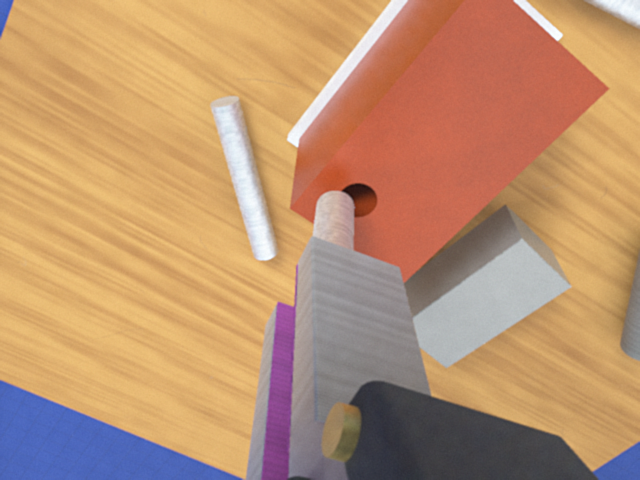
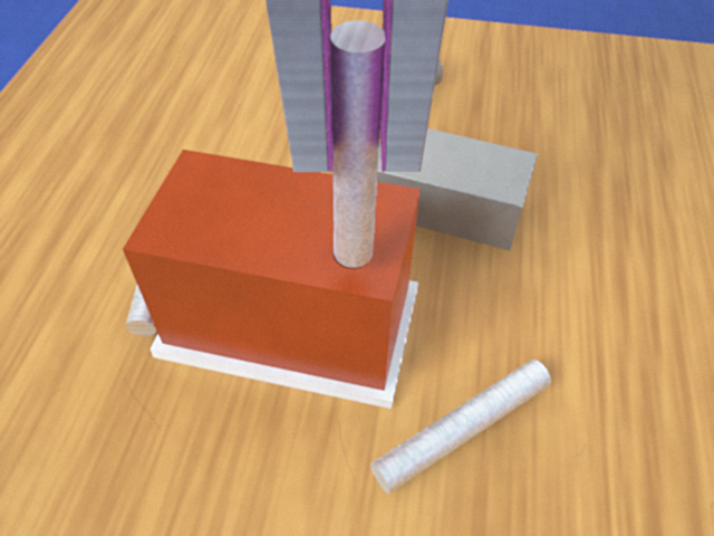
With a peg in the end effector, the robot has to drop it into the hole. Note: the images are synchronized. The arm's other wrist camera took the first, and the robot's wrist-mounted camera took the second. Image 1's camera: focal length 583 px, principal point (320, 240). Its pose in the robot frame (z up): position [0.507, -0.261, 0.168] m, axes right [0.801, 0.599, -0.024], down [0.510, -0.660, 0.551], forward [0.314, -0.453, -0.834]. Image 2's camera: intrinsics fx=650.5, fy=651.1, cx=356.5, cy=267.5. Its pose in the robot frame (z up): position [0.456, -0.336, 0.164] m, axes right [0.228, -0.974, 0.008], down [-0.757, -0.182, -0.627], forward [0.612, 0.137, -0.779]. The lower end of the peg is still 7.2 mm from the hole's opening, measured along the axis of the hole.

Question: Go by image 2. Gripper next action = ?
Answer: Move the peg 6 mm further from the camera. Then slide it straight in.
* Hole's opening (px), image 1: (357, 200)
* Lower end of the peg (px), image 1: (335, 207)
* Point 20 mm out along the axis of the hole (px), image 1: (360, 247)
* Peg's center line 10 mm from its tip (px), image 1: (333, 230)
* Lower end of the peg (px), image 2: (353, 252)
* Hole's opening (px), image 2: (352, 253)
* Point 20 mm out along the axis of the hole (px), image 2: (353, 192)
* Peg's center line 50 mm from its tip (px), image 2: (357, 60)
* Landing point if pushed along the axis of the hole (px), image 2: (353, 272)
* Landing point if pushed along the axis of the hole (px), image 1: (335, 192)
